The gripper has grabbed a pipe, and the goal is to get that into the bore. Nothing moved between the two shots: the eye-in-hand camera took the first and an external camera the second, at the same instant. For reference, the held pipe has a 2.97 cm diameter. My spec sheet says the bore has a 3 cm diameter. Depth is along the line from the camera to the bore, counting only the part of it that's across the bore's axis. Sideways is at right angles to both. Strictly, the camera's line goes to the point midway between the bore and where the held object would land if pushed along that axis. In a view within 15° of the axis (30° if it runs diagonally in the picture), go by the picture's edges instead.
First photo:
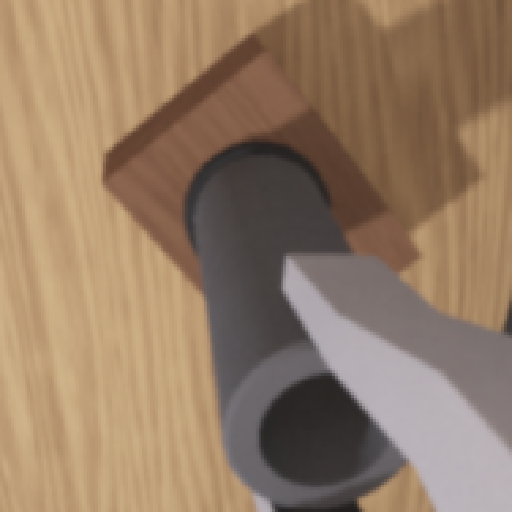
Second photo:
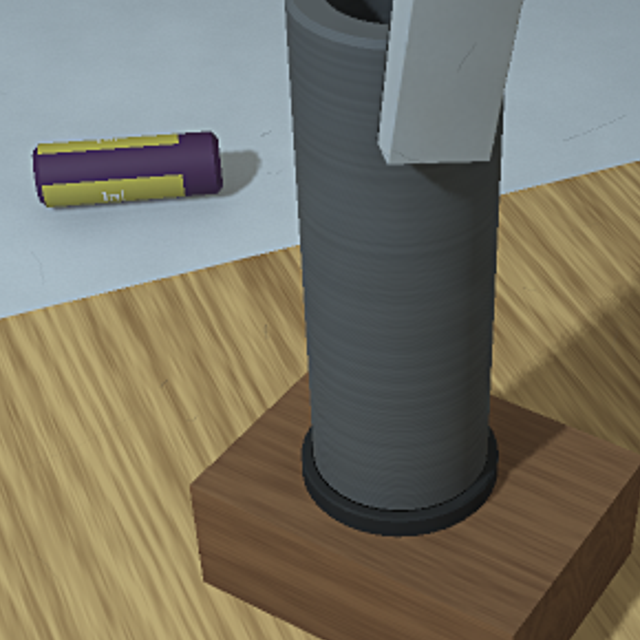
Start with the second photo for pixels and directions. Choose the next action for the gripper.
It's lined up and straight, so slide it straight in.
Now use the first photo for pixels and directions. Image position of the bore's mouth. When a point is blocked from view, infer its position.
[258, 217]
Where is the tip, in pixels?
[259, 218]
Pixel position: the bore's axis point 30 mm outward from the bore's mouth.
[277, 274]
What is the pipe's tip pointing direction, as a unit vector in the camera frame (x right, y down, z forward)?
[0.12, -0.41, 0.90]
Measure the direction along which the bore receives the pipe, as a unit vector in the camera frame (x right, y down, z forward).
[0.12, -0.42, 0.90]
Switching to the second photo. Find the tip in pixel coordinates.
[400, 448]
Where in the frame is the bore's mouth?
[400, 449]
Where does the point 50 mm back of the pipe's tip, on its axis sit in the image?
[398, 199]
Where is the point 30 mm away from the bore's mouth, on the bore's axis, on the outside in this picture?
[399, 309]
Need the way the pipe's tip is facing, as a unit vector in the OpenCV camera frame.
[-0.02, 0.71, 0.71]
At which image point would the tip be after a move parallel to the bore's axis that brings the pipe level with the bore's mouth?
[400, 449]
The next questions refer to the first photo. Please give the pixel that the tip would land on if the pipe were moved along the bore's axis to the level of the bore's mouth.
[259, 217]
